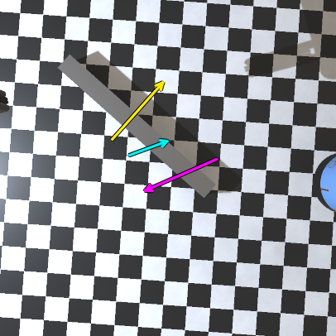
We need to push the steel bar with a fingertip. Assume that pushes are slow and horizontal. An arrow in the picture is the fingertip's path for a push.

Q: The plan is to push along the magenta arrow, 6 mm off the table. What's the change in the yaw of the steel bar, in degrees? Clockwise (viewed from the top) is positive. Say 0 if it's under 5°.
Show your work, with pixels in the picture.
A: The push goes from (216, 159) to (145, 190).
In the picture, it goes mostly left.
The center of mass is at (136, 126).
The push's line passes below the center of mass.
Pushing left, below the center of mass, turns it clockwise.
Answer: 32
